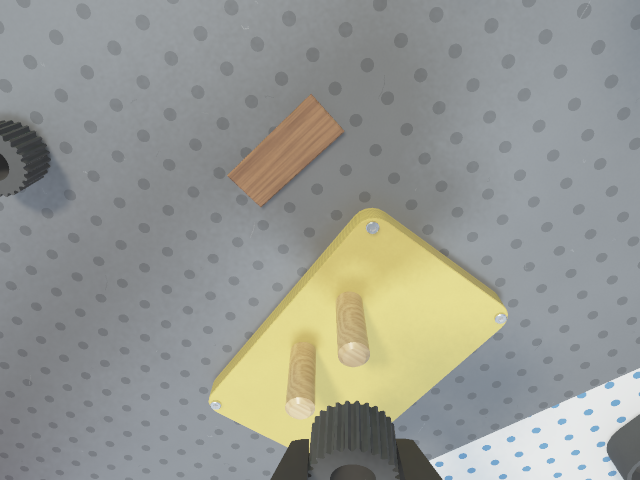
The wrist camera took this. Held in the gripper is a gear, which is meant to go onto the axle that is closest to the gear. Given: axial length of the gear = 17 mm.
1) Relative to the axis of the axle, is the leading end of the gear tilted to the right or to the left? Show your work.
Leading end at (352, 430)
10 mm back along its center line: (353, 458)
If it were straight, that would be at (355, 458)
The difference has a component of 1.9 px to the left
At about 3.33 px/mm, that's 1.9 / 3.33 = 0.6 mm
Its back end leans asin(0.6 / 10) = 3° that way, so its leading end points to the right
Final answer: Right
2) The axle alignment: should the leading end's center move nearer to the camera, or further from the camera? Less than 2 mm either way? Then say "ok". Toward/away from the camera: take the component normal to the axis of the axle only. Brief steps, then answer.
Leading end at (352, 430), axle at (354, 358)
Gap along the axis ≈ 33.4 mm
Pushed straight on, it lands at (347, 359)
Its miss has a component of 1.1 px further from the camera
Scale that way ≈ 2.0 px/mm
Offset = 1.1 / 2.0 = 0.6 mm
Final answer: ok
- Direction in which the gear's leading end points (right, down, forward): [0.05, -0.46, 0.89]
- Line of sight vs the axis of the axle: 41°
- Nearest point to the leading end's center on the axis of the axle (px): (360, 429)
